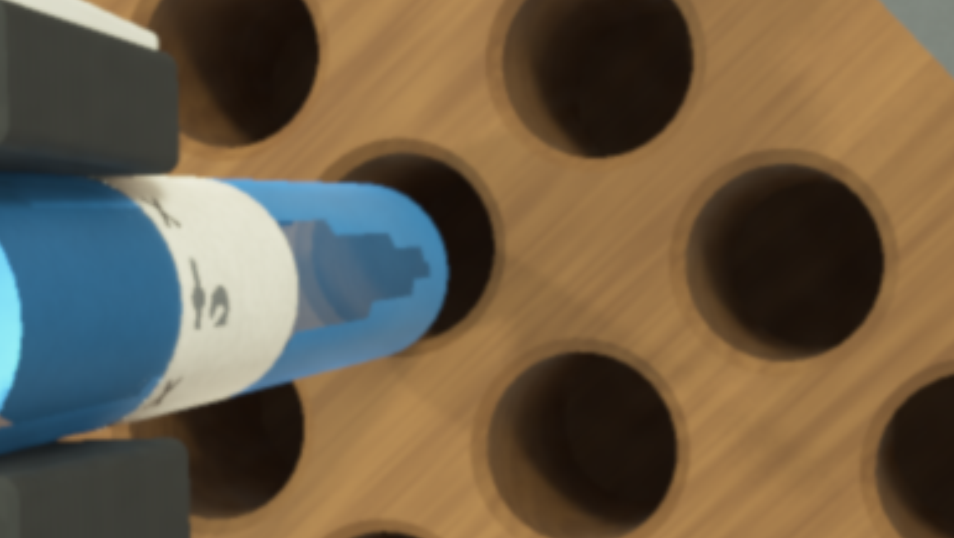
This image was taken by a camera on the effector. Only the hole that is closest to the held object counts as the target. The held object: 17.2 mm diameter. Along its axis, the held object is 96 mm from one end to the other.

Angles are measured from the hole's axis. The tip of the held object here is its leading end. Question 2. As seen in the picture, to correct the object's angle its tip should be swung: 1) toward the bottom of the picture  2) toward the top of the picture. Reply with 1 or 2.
1
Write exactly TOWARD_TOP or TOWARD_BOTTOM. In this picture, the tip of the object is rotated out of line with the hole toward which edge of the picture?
TOWARD_TOP
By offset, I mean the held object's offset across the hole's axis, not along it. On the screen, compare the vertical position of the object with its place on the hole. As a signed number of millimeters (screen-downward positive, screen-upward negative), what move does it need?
-2 mm
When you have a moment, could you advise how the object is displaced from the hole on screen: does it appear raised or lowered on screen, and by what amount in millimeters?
Lowered, 2 mm
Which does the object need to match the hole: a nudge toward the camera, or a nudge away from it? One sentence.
It needs a nudge toward the camera.
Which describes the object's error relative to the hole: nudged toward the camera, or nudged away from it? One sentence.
It's nudged away from the camera.
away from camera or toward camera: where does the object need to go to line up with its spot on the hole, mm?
toward camera, 2 mm
